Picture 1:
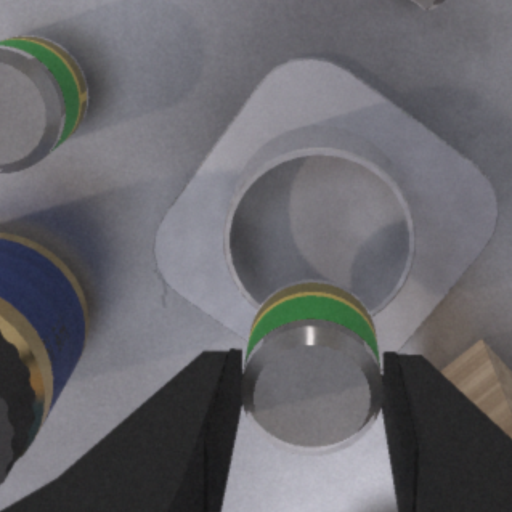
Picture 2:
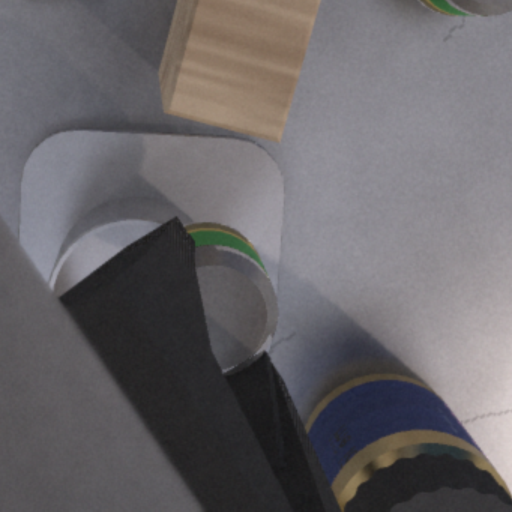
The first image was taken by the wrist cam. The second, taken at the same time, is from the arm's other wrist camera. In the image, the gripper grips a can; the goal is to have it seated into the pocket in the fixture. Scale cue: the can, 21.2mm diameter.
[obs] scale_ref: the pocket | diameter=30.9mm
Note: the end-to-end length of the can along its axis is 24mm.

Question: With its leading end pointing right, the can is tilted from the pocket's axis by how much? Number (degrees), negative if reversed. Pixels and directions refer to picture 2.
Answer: 0
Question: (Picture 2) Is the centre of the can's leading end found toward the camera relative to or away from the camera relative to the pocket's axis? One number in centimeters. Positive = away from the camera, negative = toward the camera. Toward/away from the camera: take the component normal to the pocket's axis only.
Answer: -0.63
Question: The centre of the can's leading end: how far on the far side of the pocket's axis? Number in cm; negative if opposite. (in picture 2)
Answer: -0.63
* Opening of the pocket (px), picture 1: [319, 242]
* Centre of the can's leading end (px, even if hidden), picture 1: [313, 334]
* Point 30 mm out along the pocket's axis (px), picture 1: [319, 307]
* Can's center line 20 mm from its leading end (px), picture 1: [312, 386]
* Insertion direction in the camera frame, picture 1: [0.01, -0.27, 0.96]
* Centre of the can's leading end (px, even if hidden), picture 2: [203, 274]
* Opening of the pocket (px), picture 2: [134, 304]
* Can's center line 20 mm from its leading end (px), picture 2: [211, 310]
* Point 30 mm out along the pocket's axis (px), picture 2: [130, 365]
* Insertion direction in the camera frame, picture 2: [-0.05, -0.15, 0.99]
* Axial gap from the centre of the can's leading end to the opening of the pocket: 0.53 cm
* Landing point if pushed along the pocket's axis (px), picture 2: [202, 266]
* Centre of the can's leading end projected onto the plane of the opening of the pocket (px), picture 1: [313, 322]
